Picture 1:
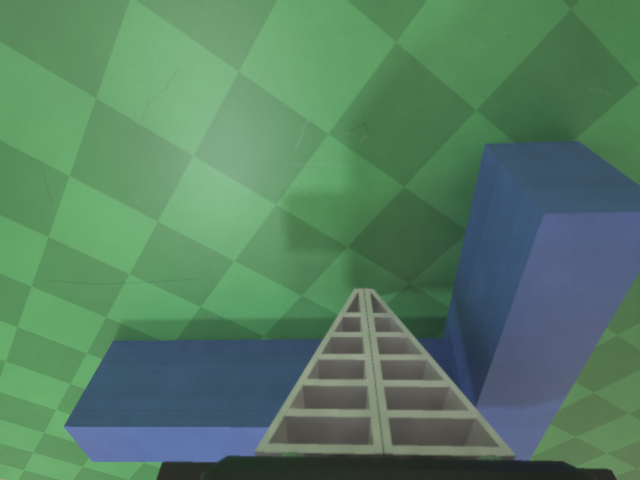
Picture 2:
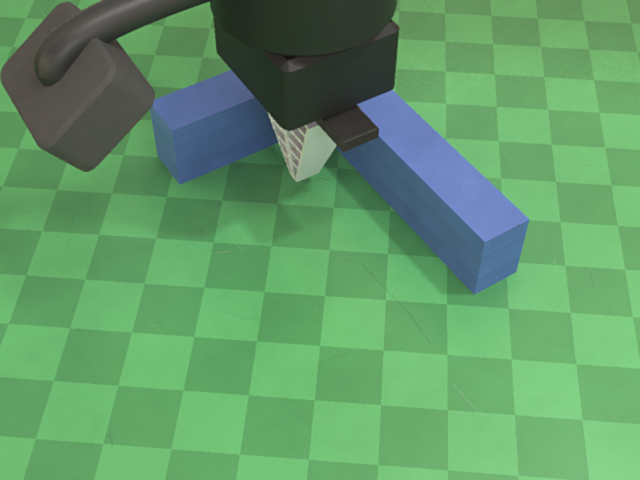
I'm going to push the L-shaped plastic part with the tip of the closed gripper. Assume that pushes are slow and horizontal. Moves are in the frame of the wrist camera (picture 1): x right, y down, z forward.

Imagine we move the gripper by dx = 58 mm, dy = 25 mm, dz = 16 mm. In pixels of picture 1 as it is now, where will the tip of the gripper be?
(513, 362)

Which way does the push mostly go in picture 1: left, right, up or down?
right

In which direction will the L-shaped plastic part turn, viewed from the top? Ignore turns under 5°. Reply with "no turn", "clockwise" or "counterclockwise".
clockwise

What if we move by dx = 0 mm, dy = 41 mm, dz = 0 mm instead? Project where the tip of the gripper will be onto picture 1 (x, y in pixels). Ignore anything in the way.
(362, 425)

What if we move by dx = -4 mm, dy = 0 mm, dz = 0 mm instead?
(350, 302)
